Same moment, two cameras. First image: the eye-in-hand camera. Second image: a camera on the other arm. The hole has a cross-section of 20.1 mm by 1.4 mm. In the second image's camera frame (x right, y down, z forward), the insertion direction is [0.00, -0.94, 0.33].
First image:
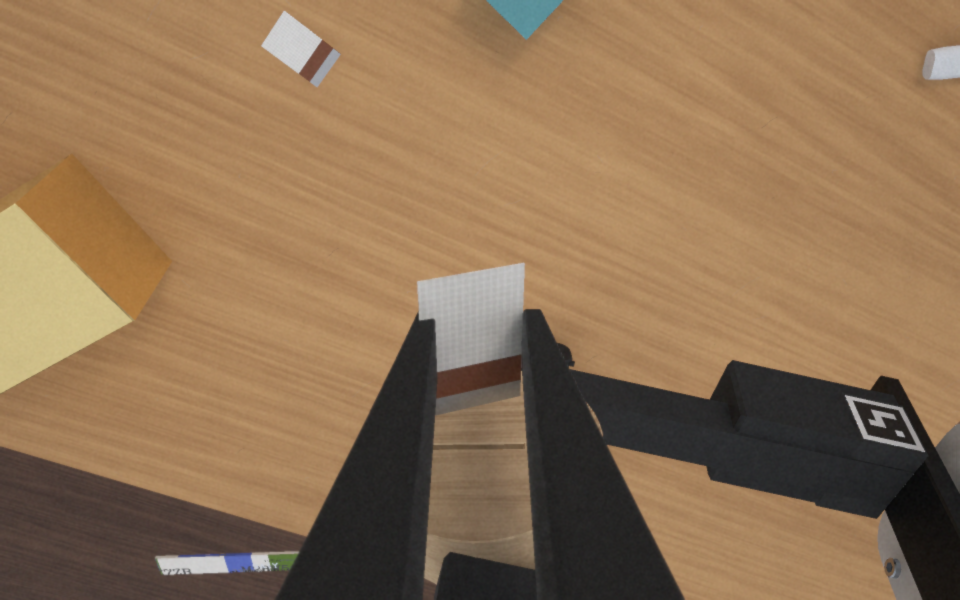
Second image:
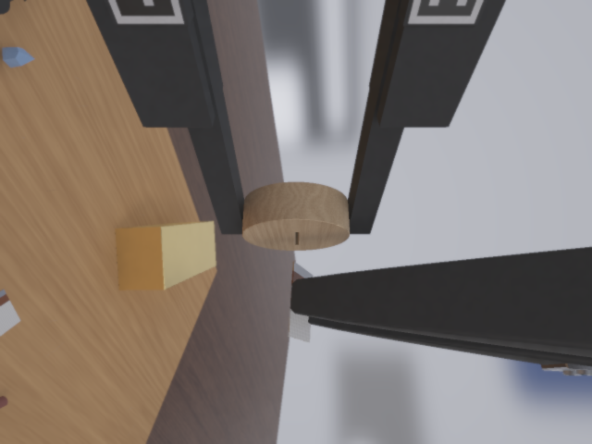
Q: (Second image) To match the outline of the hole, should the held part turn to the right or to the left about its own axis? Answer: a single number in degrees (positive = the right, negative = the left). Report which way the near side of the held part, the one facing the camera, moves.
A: +26
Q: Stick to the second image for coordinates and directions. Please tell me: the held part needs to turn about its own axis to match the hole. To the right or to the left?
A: Right
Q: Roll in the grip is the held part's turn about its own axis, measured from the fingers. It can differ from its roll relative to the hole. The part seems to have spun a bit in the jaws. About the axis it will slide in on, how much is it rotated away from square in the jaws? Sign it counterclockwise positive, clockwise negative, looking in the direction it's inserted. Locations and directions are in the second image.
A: 20°
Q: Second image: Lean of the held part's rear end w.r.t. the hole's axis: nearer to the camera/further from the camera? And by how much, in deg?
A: Nearer, 7°
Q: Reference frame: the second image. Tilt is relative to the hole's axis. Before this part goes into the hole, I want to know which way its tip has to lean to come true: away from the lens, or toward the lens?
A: Toward the lens
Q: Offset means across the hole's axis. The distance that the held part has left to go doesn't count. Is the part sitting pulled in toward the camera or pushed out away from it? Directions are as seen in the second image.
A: Pulled in toward the camera, 1.7 mm.
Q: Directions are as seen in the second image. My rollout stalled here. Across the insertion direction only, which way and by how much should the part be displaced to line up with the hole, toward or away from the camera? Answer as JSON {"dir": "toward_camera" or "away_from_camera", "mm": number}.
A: {"dir": "away_from_camera", "mm": 1.7}
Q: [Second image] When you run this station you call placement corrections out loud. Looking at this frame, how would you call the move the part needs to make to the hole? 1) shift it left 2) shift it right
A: 1
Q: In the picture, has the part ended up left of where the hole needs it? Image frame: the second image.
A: No
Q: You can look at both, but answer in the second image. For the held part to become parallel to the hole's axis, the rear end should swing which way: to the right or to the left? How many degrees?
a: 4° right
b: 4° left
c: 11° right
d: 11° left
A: a
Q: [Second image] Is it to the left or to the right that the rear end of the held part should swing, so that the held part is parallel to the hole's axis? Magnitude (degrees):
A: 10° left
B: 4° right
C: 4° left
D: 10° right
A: B
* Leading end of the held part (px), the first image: (472, 405)
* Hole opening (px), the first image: (475, 445)
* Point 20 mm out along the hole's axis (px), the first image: (461, 372)
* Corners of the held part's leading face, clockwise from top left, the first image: (424, 415), (518, 393), (519, 396), (425, 417)
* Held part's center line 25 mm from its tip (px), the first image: (472, 294)
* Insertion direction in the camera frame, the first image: [0.13, 0.82, 0.56]
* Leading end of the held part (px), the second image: (303, 268)
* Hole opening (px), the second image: (296, 239)
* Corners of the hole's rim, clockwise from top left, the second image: (295, 232), (298, 232), (298, 244), (295, 244)
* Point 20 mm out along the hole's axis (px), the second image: (296, 283)
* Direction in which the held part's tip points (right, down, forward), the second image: [0.06, -0.89, 0.44]
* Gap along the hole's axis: 14.0 mm
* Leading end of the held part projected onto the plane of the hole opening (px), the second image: (303, 238)
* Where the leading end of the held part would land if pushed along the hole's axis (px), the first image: (482, 456)
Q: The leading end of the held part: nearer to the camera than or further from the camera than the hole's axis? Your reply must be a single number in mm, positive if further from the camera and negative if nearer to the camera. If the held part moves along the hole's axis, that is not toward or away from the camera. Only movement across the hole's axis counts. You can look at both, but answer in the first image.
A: -3.2
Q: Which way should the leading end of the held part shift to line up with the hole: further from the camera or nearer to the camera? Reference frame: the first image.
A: Further
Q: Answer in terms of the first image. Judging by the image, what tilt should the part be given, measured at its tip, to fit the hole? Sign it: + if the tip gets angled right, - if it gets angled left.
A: 8°
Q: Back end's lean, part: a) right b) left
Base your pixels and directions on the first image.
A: a
